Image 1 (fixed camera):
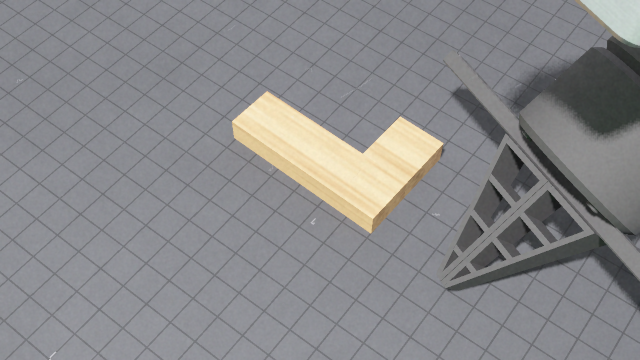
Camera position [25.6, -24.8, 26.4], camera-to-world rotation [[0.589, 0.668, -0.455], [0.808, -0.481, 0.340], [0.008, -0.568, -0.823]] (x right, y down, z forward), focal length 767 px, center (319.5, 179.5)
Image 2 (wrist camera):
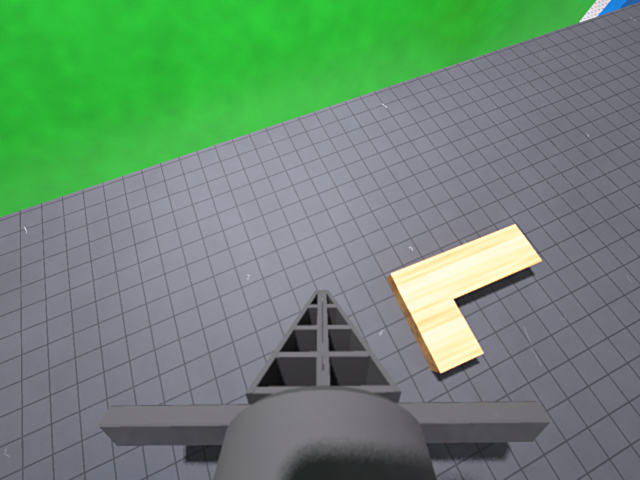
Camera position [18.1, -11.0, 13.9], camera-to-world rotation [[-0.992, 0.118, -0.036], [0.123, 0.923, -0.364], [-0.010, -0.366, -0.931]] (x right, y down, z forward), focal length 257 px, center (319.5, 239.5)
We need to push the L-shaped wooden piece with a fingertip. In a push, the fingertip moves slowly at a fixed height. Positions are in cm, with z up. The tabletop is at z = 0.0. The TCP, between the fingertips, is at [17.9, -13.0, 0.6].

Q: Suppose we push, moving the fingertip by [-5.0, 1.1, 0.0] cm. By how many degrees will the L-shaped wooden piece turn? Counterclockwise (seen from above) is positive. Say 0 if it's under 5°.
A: 7

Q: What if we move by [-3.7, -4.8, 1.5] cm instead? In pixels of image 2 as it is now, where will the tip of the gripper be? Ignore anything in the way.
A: [380, 193]

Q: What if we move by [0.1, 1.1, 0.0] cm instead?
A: [323, 322]
